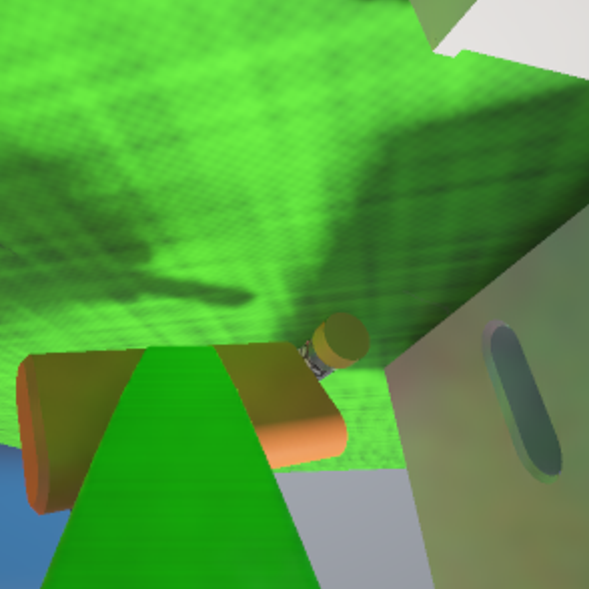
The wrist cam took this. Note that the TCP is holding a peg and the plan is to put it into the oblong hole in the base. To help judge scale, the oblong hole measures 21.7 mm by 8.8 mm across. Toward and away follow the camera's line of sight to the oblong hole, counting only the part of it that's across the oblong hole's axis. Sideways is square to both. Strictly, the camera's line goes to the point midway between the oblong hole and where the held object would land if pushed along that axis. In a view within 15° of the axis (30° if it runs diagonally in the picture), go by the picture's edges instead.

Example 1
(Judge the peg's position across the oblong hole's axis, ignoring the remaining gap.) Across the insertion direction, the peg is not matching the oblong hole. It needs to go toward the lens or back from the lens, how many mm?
Toward the lens, 11 mm.

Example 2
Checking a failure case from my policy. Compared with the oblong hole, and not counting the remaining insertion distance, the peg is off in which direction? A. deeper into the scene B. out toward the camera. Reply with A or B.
A

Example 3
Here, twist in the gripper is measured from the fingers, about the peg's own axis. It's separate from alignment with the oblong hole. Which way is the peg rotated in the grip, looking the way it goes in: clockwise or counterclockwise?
clockwise

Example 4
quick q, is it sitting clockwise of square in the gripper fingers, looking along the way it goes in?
yes

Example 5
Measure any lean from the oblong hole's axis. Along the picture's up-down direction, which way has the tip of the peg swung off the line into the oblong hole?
Upward

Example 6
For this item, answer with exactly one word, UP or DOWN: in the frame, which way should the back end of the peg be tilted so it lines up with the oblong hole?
UP

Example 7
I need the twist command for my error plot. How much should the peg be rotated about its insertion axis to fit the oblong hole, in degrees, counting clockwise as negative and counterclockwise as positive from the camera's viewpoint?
-25.0°

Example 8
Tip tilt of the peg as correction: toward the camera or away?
As correction, the tip should be tilted 27.6° toward the camera.

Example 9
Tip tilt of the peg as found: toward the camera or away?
As found, the tip is tilted 27.6° away from the camera.
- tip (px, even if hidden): (310, 394)
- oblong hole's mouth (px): (517, 395)
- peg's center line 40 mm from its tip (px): (94, 419)
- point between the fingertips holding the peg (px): (180, 388)
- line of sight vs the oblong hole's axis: 57.5°
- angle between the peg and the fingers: 69.5°
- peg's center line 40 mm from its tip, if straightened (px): (84, 393)
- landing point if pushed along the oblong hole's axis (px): (476, 394)
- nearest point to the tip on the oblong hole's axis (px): (329, 394)
